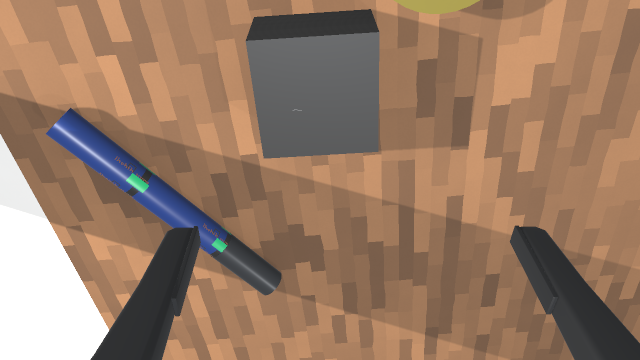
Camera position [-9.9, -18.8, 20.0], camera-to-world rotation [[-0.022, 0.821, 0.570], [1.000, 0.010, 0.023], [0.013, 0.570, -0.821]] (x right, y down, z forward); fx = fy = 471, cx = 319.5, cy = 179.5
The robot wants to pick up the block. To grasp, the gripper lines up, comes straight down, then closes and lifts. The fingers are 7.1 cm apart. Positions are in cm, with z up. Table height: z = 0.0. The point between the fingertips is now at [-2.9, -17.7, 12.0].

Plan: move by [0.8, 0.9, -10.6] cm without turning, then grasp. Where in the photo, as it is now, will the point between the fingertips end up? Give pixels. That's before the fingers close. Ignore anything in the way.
[358, 80]

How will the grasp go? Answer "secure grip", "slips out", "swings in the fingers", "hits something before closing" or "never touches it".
hits something before closing
